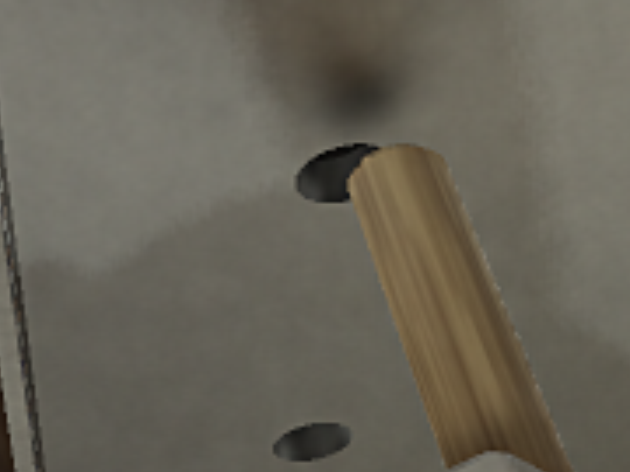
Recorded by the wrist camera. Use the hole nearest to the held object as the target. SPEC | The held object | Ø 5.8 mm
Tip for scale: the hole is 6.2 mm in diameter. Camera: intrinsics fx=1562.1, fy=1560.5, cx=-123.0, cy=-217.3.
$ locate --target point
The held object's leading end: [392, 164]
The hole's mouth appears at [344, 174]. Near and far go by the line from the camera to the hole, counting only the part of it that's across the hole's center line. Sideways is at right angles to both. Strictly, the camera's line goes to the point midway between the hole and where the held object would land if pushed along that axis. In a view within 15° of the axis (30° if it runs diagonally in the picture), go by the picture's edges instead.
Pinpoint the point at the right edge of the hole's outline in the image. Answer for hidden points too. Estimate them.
[393, 159]
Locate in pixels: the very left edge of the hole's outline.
[296, 189]
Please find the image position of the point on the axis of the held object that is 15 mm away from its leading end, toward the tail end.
[484, 406]
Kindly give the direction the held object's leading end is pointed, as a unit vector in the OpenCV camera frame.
[-0.07, -0.66, 0.75]
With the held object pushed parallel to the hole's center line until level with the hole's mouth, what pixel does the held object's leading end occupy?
[379, 132]
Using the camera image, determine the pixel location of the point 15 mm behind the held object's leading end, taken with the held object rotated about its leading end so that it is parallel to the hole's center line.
[489, 405]
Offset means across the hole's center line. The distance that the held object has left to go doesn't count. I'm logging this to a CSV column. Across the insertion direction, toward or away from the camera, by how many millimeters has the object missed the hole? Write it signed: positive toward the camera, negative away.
3.2
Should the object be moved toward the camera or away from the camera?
away from the camera
